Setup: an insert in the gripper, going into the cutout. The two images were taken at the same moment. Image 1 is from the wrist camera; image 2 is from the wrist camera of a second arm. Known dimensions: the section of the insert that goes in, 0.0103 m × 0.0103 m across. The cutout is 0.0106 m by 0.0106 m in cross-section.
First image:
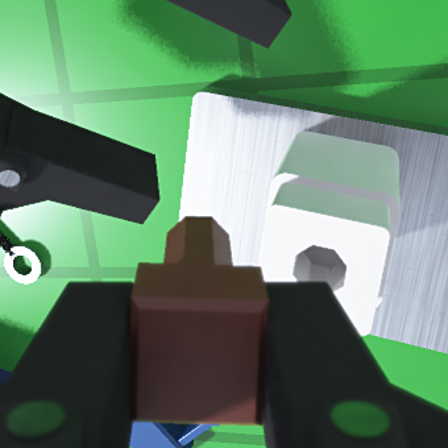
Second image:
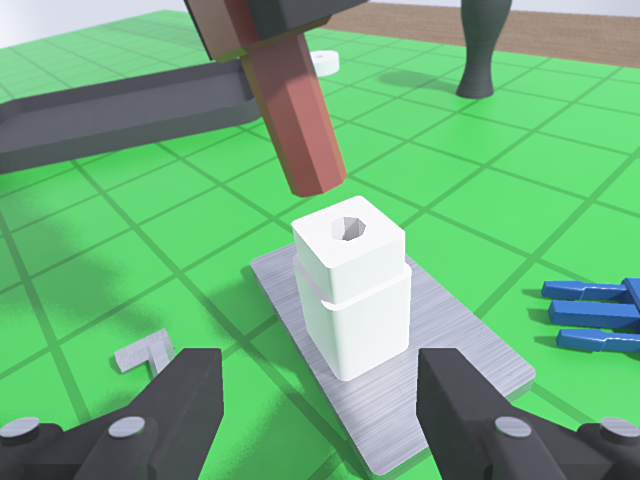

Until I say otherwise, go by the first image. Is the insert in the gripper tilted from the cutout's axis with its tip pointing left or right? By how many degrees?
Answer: left, 13.3 deg
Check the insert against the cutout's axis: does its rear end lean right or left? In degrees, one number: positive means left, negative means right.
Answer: -13.3
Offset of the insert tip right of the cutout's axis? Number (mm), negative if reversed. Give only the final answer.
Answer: -22.0
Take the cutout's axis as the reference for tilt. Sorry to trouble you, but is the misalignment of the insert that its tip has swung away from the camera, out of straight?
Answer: Yes
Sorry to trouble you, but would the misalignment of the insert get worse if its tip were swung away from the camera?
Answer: Yes
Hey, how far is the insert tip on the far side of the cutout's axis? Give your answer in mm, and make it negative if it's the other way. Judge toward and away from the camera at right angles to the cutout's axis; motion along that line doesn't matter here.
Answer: -10.4
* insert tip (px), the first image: (197, 245)
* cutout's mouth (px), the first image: (319, 270)
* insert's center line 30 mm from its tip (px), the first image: (197, 337)
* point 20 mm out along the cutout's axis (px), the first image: (308, 322)
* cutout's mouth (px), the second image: (346, 228)
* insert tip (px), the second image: (319, 184)
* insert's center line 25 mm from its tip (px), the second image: (271, 44)
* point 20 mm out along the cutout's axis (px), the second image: (340, 164)
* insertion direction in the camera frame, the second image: [0.11, 0.77, 0.63]
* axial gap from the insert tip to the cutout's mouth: 29.5 mm
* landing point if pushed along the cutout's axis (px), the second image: (333, 292)
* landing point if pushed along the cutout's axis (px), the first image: (235, 184)
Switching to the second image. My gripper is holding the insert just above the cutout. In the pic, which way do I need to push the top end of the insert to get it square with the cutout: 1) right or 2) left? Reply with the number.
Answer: 1
